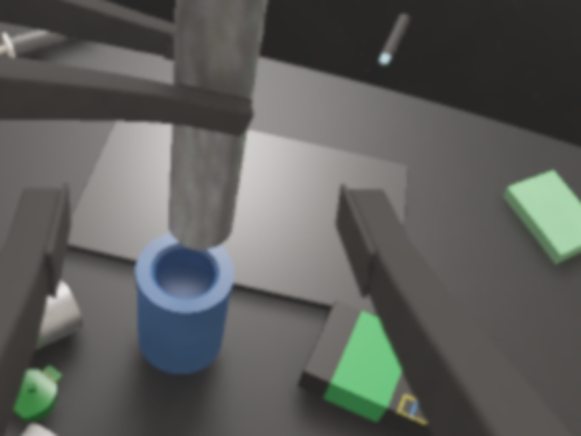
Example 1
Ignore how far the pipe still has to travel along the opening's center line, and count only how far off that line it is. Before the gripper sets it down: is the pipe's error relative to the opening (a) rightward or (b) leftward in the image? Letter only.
a
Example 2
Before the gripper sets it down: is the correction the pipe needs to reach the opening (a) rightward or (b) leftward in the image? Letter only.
b
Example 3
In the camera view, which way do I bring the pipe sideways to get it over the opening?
To the left
